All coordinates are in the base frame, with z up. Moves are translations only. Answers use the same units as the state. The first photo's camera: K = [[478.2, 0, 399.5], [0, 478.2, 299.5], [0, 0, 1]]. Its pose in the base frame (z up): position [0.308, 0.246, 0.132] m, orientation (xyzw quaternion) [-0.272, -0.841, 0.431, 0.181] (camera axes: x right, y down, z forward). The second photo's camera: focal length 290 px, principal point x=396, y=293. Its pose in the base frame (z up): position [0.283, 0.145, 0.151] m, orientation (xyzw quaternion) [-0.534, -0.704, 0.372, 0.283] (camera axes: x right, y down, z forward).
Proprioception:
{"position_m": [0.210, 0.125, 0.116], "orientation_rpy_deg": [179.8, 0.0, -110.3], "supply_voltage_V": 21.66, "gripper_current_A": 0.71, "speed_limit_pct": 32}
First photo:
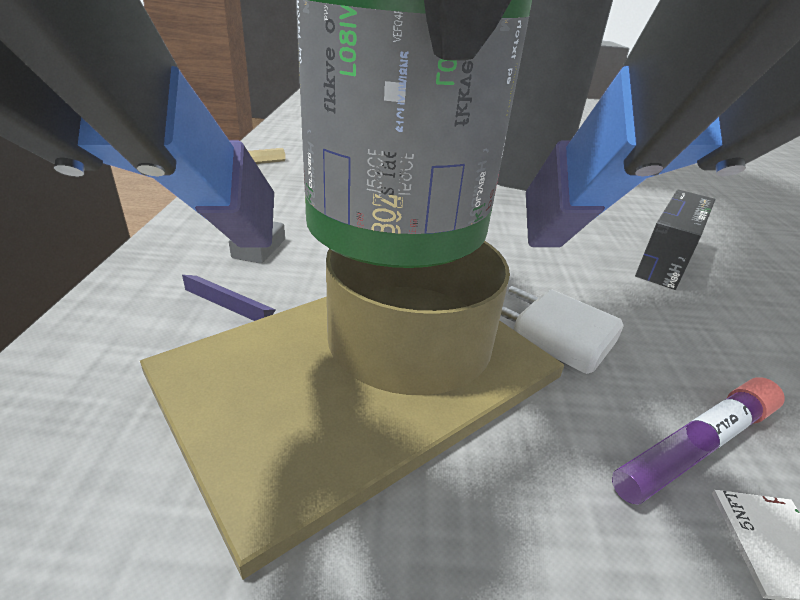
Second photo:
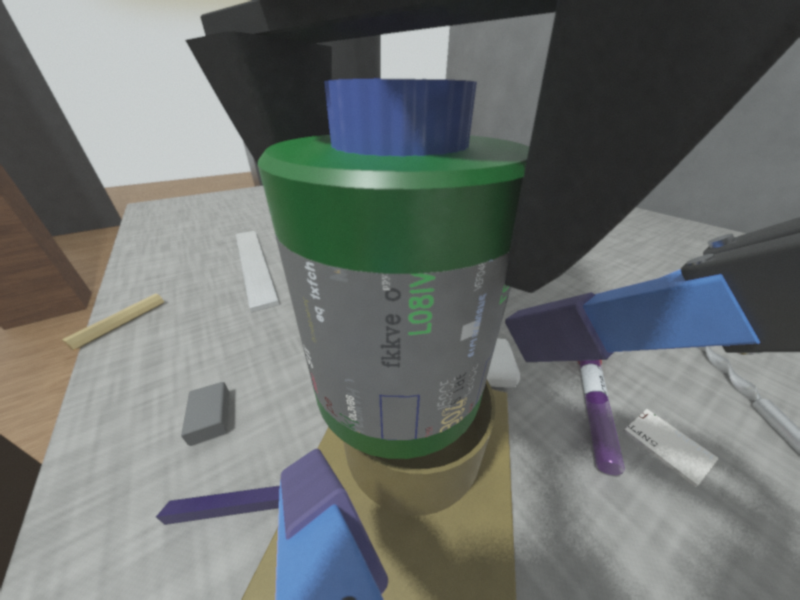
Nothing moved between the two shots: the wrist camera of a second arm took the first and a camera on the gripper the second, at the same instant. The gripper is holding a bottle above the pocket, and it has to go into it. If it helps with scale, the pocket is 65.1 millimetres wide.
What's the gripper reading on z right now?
0.116 m
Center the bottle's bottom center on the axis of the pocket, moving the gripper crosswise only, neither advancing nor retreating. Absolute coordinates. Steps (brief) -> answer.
Now at [0.210, 0.125, 0.116]
Move by [-0.006, 0.006, 0.000]
x: 0.210 - 0.006 = 0.204
y: 0.125 + 0.006 = 0.131
z: 0.116 + 0.000 = 0.116
=> [0.204, 0.131, 0.116]
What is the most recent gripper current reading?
0.71 A
